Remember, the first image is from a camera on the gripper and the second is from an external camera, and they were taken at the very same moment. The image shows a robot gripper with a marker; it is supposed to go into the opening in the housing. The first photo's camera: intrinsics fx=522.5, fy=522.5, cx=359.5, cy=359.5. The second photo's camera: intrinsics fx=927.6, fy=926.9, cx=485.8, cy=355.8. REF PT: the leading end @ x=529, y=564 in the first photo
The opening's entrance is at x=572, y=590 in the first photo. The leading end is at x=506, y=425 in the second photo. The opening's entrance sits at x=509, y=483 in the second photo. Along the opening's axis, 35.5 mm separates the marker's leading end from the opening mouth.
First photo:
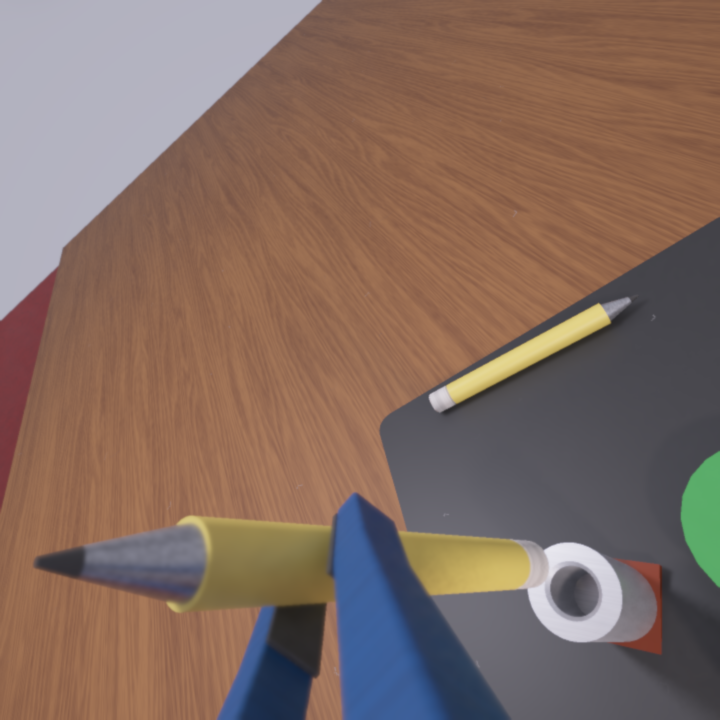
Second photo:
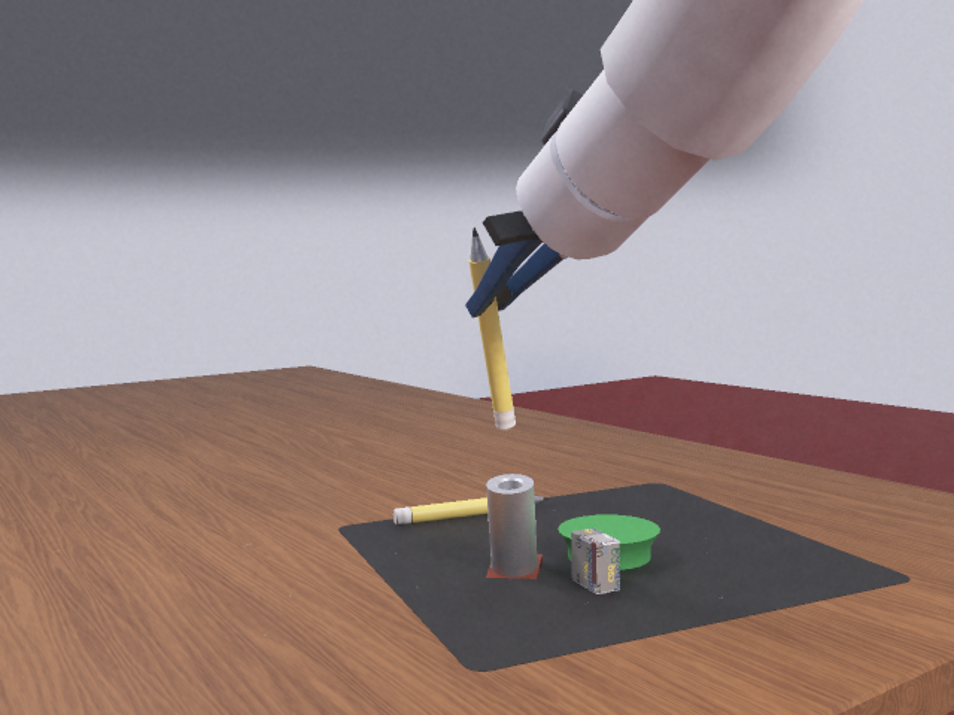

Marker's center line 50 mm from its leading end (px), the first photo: x=421, y=563
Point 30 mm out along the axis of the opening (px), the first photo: x=539, y=583
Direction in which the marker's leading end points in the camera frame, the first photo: [0.67, 0.27, 0.69]
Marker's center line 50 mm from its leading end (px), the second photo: x=493, y=348
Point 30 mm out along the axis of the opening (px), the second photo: x=507, y=437
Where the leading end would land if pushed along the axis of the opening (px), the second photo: x=509, y=480
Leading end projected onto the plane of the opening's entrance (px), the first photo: x=569, y=575
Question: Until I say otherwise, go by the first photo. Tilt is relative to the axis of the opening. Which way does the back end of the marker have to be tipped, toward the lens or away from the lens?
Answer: Toward the lens
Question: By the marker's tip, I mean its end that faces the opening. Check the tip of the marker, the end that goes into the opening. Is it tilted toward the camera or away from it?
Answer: Toward the camera
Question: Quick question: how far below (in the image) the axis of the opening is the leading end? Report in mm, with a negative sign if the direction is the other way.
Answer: -4
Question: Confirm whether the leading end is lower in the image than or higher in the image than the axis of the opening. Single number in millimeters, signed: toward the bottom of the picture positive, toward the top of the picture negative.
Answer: -4
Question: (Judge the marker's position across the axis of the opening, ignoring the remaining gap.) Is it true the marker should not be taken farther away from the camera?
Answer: Yes
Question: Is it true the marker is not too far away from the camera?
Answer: No
